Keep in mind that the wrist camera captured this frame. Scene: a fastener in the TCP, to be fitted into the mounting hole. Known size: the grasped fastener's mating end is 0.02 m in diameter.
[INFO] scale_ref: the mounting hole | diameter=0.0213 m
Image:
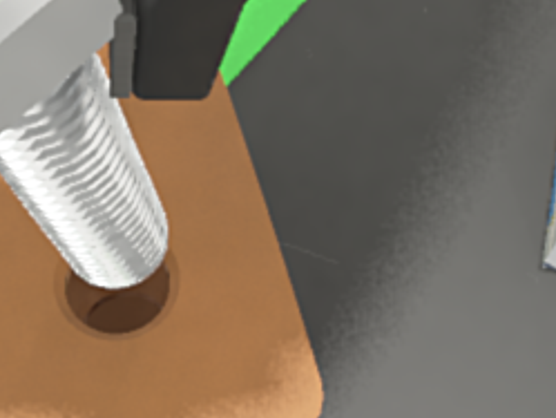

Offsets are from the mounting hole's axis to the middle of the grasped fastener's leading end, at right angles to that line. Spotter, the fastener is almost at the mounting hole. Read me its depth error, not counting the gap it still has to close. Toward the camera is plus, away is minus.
-2.9 mm

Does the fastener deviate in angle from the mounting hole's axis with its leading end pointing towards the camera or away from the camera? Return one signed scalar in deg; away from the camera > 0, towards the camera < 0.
3

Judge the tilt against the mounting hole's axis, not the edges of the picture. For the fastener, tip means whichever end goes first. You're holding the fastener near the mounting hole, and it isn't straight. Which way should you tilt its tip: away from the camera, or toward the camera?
toward
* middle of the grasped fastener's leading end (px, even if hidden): (118, 239)
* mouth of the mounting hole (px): (116, 280)
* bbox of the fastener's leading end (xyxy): [71, 194, 165, 285]
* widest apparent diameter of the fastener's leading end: 96 px
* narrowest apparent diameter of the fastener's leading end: 89 px
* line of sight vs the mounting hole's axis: 22°
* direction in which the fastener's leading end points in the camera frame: [0.23, 0.44, 0.87]
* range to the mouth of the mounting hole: 19.0 cm
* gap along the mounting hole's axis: 12.9 mm
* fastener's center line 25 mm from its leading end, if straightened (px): (107, 177)
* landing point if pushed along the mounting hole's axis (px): (122, 265)
